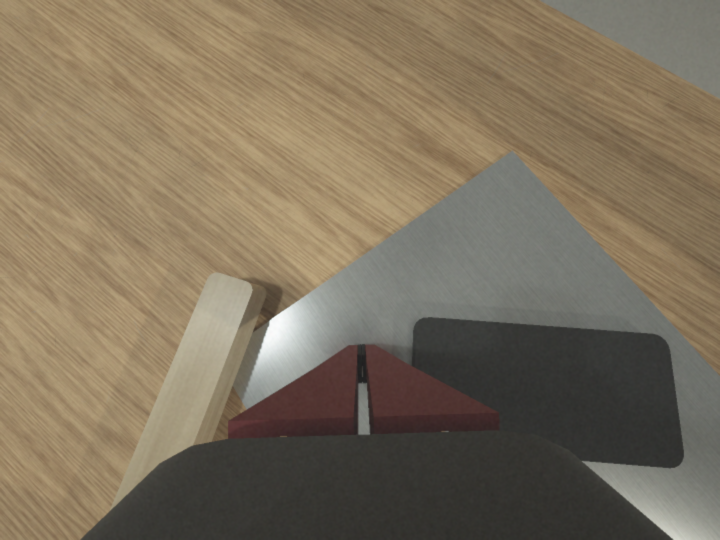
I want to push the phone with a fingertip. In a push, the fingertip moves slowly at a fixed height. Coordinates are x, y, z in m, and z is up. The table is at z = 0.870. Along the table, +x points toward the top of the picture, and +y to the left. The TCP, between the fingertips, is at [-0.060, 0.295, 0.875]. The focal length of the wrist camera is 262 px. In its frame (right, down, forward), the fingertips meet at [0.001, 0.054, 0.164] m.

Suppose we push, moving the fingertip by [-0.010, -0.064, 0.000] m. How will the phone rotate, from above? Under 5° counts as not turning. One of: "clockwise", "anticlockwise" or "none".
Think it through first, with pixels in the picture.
The push goes from [361, 356] to [465, 374].
In the picture, it goes mostly right.
The center of mass is at [539, 386].
The push's line passes through the center of mass.
Pushing right, through the center of mass, slides it with almost no turn.
Answer: none

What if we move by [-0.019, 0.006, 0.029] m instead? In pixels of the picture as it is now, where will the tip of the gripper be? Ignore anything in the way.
[351, 404]
